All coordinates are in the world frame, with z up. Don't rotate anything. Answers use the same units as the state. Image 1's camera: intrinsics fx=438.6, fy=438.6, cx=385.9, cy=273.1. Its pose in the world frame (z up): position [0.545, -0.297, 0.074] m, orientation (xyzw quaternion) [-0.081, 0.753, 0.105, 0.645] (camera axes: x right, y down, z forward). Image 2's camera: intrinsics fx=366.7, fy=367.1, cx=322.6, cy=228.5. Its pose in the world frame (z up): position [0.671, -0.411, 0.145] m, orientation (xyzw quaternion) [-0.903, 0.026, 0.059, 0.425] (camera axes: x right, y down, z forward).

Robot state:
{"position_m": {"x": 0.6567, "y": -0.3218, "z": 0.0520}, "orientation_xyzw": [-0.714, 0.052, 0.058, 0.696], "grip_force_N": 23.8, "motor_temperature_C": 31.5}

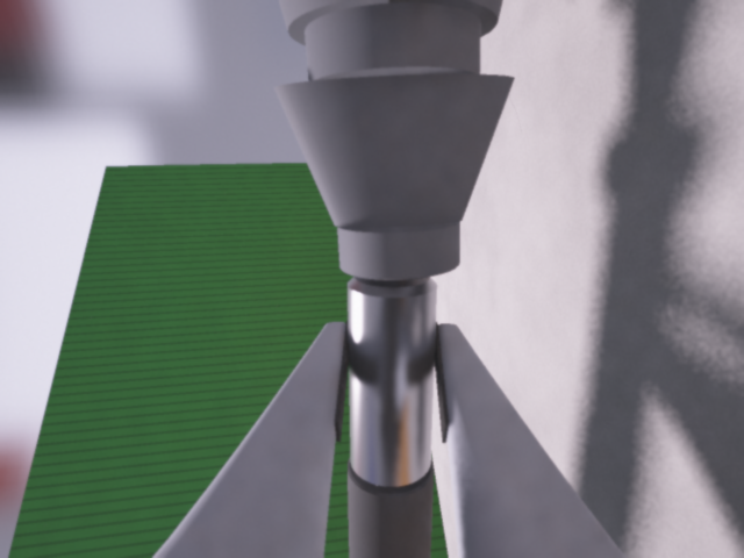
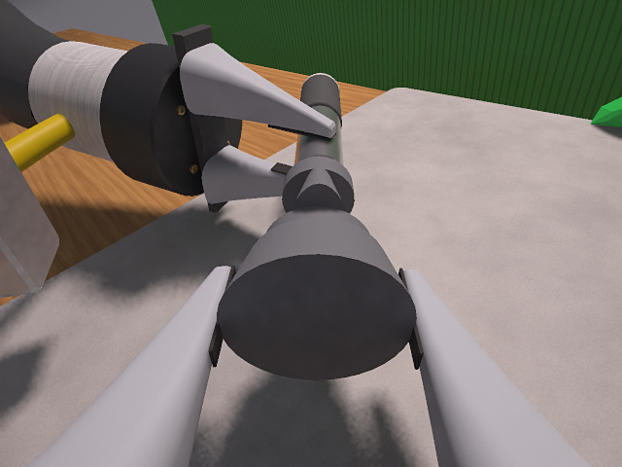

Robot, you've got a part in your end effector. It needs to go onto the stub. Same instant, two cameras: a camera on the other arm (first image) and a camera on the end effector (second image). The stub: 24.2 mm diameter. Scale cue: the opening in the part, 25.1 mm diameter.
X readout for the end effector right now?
0.6567 m

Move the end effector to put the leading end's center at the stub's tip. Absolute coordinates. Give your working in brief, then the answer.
Now at {"x": 0.6567, "y": -0.3218, "z": 0.0520}
Move by {"x": 0.0003, "y": 0.0034, "z": 0.0020}
x: 0.6567 + 0.0003 = 0.6570
y: -0.3218 + 0.0034 = -0.3184
z: 0.0520 + 0.0020 = 0.0540
Answer: {"x": 0.6570, "y": -0.3184, "z": 0.0540}
